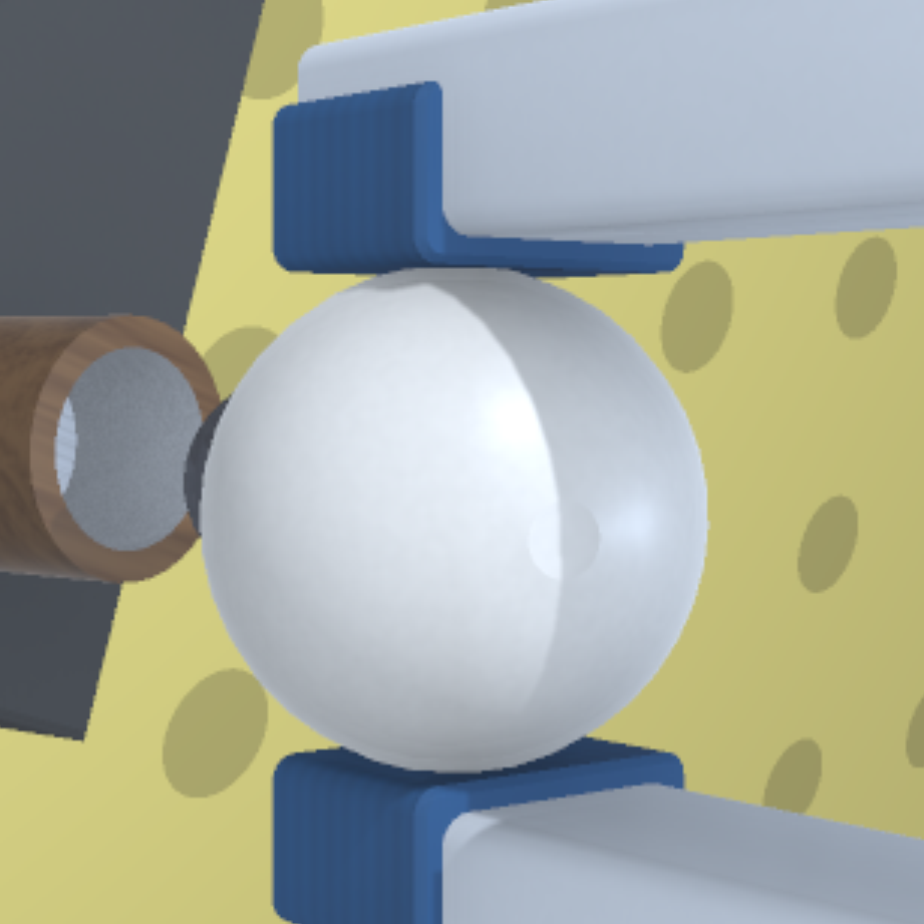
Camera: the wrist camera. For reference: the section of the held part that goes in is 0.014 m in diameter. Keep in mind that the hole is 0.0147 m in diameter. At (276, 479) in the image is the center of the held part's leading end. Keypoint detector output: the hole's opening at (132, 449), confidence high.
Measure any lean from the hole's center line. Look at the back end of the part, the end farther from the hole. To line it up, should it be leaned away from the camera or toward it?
Away
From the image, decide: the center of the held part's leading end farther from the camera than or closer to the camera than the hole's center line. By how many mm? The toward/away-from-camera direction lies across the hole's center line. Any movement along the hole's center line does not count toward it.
1 mm farther
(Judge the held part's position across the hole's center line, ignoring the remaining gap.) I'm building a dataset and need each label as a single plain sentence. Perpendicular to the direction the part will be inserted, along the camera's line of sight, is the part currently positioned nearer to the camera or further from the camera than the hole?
It is positioned further from the camera.
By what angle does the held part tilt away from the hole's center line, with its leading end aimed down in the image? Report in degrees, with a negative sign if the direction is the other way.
-3
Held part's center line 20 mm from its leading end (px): (383, 501)
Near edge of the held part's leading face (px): (182, 472)
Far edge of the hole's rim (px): (204, 453)
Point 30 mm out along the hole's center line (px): (460, 464)
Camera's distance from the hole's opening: 16.2 cm
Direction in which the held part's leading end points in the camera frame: [-0.40, -0.02, 0.92]
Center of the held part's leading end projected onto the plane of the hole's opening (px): (140, 472)
